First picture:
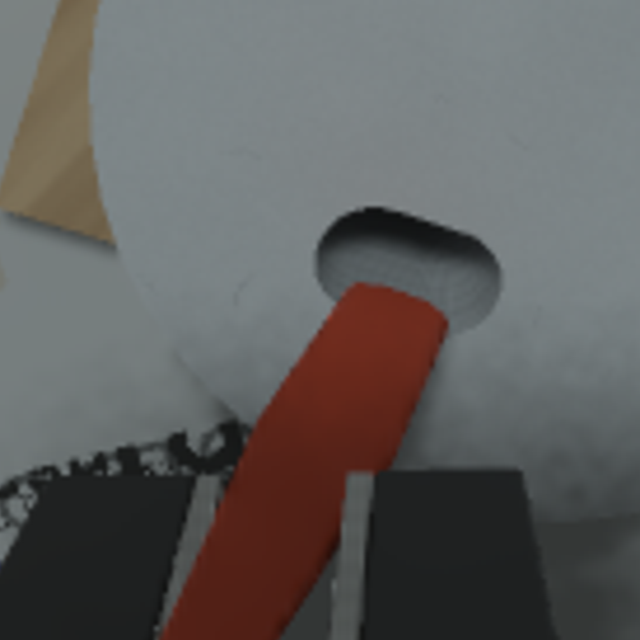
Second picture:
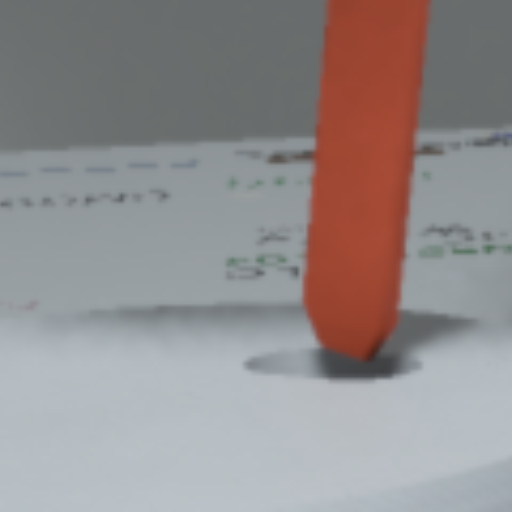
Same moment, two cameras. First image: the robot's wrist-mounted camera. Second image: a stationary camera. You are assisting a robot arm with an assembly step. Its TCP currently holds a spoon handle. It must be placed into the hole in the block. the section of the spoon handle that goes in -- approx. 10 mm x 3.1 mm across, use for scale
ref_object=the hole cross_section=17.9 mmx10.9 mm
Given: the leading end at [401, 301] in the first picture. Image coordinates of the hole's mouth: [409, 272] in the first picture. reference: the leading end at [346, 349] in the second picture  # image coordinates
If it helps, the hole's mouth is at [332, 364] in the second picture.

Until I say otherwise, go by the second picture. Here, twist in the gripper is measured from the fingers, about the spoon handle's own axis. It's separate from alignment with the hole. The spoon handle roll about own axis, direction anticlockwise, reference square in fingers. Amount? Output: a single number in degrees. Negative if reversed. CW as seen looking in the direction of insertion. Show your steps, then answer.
Across its leading end, its midline runs from [319, 340] to [373, 359]
Square in the fingers, that would run from [314, 344] to [377, 354]
So it's rolled about 20° clockwise
Final answer: -20
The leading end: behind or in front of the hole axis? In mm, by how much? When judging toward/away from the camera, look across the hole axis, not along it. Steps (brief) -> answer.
The second picture: leading end at [346, 349], hole at [332, 364]
The first picture: leading end at [401, 301], hole at [409, 272]
Let g be the gap along the axis, d the offset away from the second picture's camera, and s the offset to the right in the second picture
s ≈ 1.3 mm
In the second picture it looks 1.3 mm out along the axis: 0.98 g + 0.21 d = 1.3
In the first picture it looks 2.6 mm out along the axis: 0.43 g + 0.89 d + 0.11 s = 2.6
Solving: g = 0.8 mm, d = 2.4 mm
Final answer: 2.4 mm behind
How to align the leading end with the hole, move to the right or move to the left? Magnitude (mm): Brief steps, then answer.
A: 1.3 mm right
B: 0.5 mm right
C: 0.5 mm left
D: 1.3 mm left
Leading end at [346, 349], hole at [332, 364]
Gap along the axis ≈ 0.9 mm
Pushed straight in, it lands at [346, 358]
Its miss has a component of 14.4 px to the right
Scale that way ≈ 10.67 px/mm
Offset = 14.4 / 10.67 = 1.3 mm
Final answer: D
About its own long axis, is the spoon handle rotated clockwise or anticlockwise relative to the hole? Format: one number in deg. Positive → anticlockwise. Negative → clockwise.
3
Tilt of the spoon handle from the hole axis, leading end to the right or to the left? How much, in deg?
7 degrees left
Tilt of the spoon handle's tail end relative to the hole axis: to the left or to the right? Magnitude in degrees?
7 degrees right
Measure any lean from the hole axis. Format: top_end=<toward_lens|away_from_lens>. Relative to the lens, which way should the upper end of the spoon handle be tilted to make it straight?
top_end=away_from_lens
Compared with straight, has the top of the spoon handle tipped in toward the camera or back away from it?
It has tipped 15 degrees in toward the camera.
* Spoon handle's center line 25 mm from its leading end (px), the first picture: [360, 378]
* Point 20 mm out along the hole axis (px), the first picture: [423, 376]
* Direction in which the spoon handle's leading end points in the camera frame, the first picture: [0.07, -0.18, 0.98]
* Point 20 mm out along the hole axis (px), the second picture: [321, 151]
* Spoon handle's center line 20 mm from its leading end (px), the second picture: [364, 153]
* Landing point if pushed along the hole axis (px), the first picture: [401, 297]
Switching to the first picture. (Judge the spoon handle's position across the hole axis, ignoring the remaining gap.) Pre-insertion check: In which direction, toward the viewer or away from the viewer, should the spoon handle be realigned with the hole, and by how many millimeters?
Toward the viewer, 2.4 mm
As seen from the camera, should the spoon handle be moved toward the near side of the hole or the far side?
near
